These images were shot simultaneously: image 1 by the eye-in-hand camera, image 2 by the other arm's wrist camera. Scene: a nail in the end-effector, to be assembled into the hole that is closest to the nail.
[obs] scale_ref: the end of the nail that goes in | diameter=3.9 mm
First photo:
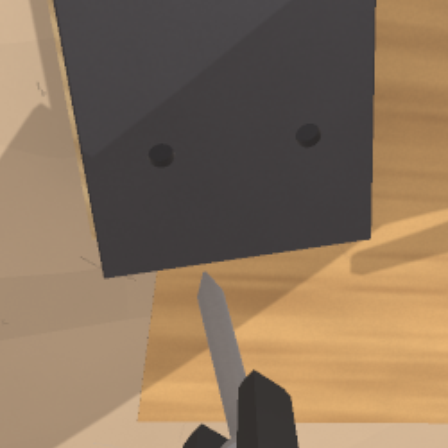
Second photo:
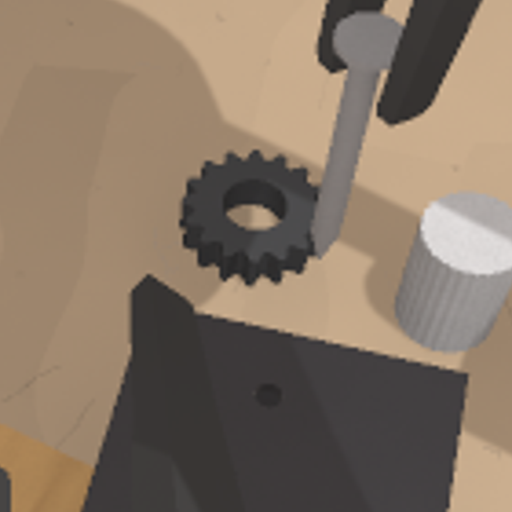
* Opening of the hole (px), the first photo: [161, 155]
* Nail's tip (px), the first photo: [204, 272]
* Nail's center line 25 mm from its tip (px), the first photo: [232, 383]
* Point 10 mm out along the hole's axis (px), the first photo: [168, 185]
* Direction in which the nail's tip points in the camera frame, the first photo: [-0.19, -0.67, 0.72]
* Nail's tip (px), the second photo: [319, 257]
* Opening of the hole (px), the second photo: [268, 395]
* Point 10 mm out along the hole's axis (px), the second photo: [275, 361]
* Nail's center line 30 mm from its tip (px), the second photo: [356, 100]
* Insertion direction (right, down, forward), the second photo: [-0.01, 0.53, 0.85]
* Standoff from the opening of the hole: 39.9 mm
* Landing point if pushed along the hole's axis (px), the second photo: [282, 409]
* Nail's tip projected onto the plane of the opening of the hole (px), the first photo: [171, 139]
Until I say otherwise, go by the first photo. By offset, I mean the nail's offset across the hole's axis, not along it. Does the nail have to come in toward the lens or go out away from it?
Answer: out
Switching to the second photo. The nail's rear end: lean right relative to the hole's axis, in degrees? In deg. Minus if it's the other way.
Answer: 0
